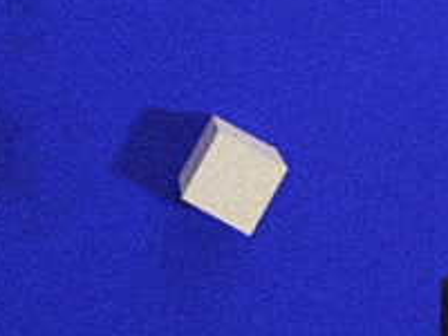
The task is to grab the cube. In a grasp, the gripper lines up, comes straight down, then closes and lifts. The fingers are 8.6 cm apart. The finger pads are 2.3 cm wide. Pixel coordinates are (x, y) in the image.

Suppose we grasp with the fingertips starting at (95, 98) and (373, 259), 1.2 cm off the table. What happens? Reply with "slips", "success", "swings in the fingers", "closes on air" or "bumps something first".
success
